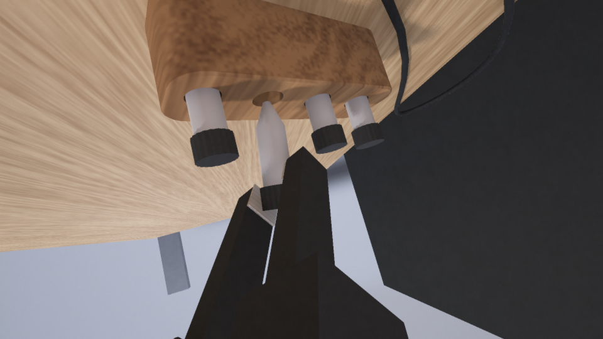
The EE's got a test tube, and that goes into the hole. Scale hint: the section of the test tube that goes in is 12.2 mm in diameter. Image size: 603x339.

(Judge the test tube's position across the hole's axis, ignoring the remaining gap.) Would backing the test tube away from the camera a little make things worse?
No
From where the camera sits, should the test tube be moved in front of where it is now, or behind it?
behind
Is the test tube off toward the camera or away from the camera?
toward the camera
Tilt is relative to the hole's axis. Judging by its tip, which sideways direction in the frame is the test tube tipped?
Right
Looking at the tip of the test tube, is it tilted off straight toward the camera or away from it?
Toward
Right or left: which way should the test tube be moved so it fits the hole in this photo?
right
